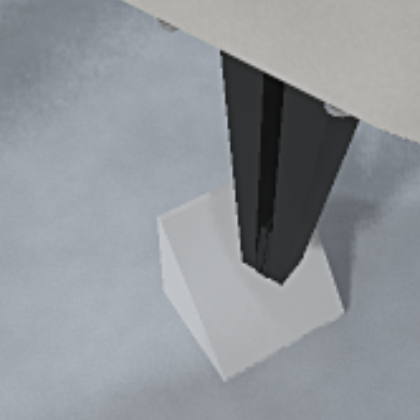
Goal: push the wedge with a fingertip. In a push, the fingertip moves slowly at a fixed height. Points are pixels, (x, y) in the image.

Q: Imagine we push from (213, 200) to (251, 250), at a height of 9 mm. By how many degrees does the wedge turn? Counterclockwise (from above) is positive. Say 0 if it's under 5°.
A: -16
